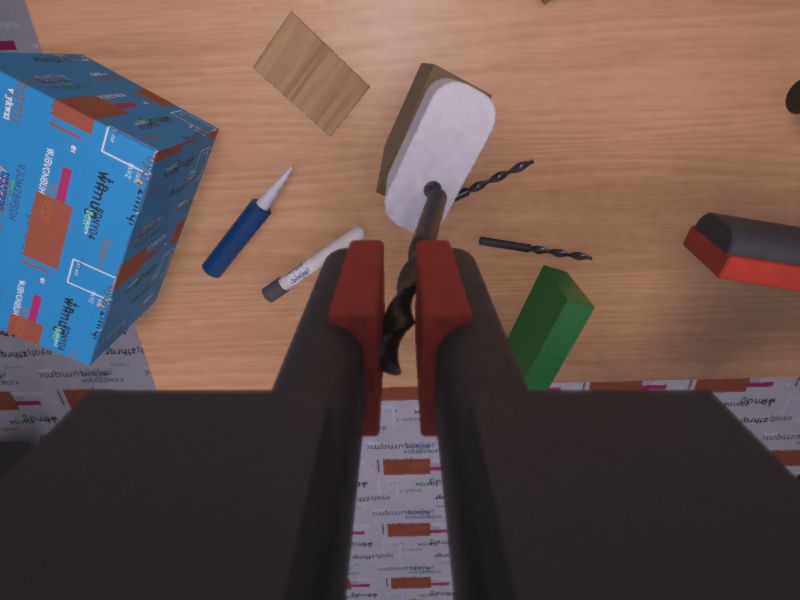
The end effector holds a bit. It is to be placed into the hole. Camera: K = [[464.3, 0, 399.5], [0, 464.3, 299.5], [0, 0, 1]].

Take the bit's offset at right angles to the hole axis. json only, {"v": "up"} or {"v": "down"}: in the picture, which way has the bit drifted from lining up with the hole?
{"v": "up"}
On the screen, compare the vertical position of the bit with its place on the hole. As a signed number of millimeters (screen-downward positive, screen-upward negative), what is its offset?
-1.6 mm
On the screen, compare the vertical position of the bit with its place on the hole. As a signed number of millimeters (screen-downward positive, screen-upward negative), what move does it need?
+1.6 mm
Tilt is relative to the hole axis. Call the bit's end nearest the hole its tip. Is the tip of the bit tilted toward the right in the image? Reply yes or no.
yes
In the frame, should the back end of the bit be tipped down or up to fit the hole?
up
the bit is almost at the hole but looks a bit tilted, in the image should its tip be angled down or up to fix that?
its tip should be angled down.
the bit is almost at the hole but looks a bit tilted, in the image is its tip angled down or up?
its tip is angled up.
